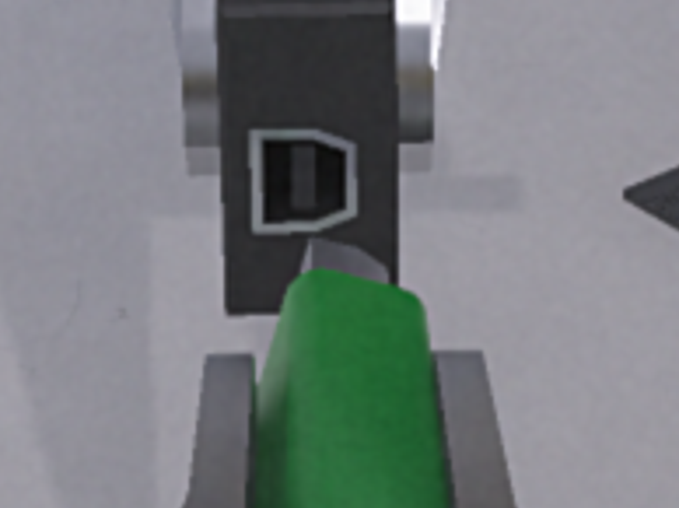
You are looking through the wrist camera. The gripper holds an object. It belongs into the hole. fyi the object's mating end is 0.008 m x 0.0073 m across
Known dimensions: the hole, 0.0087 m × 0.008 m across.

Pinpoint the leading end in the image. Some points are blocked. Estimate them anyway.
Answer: [338, 285]
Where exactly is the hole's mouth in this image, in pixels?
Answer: [303, 180]
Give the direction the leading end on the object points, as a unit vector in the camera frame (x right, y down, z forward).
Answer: [-0.01, -0.25, 0.97]
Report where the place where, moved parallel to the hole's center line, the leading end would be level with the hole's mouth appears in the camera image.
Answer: [335, 218]
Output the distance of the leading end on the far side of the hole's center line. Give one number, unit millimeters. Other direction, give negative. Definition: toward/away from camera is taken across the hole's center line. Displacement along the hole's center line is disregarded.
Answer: +4.0
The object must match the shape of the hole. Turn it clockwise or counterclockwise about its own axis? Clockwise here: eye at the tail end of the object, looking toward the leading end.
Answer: Counterclockwise
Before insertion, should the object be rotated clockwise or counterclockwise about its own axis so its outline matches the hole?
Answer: Counterclockwise
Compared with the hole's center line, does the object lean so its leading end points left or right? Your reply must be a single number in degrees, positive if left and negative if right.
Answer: 0
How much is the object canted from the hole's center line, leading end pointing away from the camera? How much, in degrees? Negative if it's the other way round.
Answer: +1
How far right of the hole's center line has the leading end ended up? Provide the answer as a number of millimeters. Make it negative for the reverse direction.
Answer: +2.9
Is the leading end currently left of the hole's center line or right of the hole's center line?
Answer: Right
